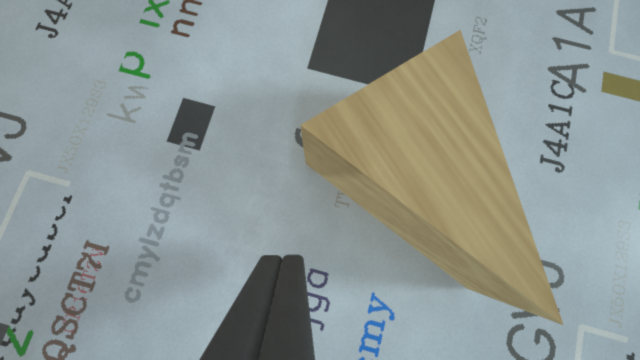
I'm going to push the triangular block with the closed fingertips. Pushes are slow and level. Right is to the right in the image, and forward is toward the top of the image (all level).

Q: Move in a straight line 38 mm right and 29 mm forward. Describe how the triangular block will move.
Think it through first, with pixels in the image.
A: The push goes from [282, 270] to [399, 180].
In the image, it goes mostly right.
The center of mass is at [410, 169].
The push's line passes through the center of mass.
Pushing right, through the center of mass, slides it with almost no turn.
Answer: It slides along with almost no turn.

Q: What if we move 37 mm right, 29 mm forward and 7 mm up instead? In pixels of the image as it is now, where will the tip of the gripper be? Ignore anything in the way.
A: [402, 175]

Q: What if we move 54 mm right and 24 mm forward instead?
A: [448, 194]

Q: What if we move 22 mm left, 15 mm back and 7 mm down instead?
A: [216, 313]
